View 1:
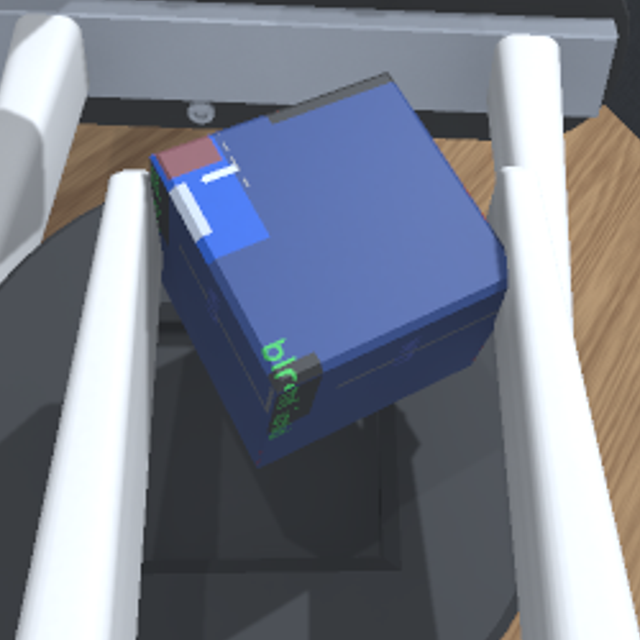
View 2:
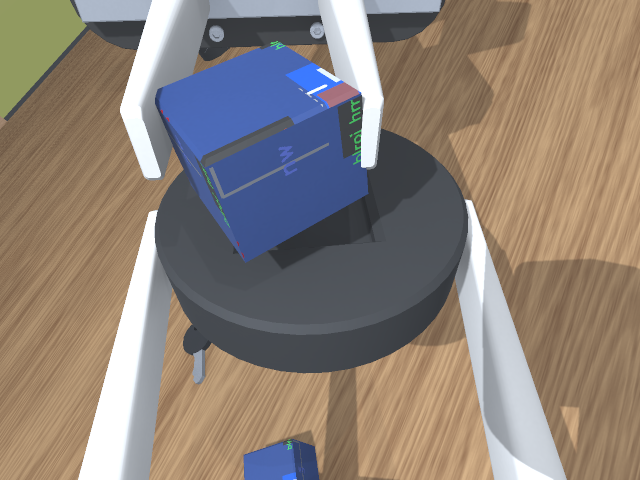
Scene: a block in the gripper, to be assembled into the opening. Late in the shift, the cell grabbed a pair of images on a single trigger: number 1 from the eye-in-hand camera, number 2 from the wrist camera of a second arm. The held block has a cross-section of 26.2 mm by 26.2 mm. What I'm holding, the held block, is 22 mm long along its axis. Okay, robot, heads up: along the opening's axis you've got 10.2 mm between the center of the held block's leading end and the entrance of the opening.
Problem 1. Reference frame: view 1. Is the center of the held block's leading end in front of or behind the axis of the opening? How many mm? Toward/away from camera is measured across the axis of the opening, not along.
9.4 mm behind
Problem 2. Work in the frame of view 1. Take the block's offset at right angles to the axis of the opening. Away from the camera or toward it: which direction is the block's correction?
Toward the camera.
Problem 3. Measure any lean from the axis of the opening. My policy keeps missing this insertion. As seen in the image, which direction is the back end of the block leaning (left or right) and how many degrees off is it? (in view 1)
Right, 6 degrees
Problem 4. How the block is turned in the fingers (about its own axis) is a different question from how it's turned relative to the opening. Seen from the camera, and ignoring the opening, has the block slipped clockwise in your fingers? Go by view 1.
No
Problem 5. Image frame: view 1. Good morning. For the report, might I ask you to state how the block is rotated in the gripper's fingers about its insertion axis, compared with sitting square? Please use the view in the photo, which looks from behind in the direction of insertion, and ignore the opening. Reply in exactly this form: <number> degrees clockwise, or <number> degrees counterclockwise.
28 degrees counterclockwise
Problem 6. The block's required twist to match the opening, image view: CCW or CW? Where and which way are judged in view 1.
CW
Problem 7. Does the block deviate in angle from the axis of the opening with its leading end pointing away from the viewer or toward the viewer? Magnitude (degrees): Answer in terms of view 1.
1° toward
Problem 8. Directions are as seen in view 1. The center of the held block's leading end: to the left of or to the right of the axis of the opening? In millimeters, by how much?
6.3 mm right
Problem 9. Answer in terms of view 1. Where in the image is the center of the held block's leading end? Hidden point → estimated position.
(309, 315)
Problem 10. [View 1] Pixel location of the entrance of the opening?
(256, 428)
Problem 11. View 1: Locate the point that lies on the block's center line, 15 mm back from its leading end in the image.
(328, 250)
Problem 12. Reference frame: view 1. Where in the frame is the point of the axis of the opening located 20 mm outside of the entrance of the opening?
(250, 364)
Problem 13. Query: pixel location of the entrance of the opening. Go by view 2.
(305, 197)
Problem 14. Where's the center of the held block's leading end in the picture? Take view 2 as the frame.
(276, 192)
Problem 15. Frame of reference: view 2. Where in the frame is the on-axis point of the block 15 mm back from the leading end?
(257, 127)
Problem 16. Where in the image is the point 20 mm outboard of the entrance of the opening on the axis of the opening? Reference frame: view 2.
(300, 120)
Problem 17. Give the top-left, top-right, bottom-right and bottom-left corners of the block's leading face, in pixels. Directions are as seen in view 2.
(196, 188), (297, 139), (363, 196), (248, 260)
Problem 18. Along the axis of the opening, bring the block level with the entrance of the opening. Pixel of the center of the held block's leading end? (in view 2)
(280, 228)
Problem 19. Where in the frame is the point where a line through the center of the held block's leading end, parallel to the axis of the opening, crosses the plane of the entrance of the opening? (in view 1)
(308, 350)
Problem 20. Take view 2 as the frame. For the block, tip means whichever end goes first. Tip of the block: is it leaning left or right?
Right.
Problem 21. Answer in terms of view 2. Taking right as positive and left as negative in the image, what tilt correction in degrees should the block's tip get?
-6°
